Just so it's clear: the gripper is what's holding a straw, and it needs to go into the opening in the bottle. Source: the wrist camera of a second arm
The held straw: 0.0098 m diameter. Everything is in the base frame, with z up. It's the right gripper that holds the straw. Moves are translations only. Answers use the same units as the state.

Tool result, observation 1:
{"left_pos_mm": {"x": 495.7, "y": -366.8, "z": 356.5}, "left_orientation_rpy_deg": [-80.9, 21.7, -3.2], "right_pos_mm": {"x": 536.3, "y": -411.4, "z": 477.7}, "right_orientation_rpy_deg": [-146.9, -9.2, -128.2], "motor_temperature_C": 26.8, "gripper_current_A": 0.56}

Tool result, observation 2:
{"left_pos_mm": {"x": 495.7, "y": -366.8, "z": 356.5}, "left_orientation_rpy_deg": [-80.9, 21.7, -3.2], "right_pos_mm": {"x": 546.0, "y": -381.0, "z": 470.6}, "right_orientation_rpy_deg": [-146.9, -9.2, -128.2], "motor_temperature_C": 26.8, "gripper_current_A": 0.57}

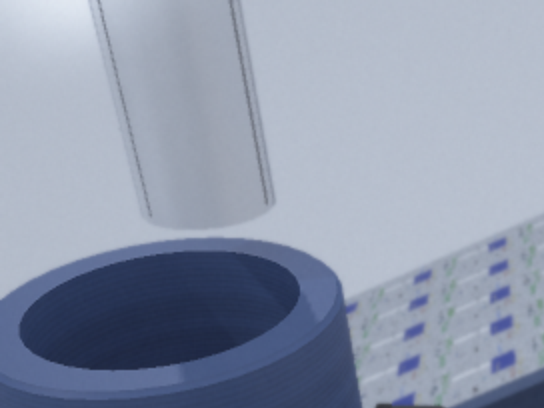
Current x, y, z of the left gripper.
{"x": 495.7, "y": -366.8, "z": 356.5}
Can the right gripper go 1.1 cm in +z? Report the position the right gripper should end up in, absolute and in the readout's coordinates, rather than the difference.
{"x": 546.0, "y": -381.0, "z": 481.6}
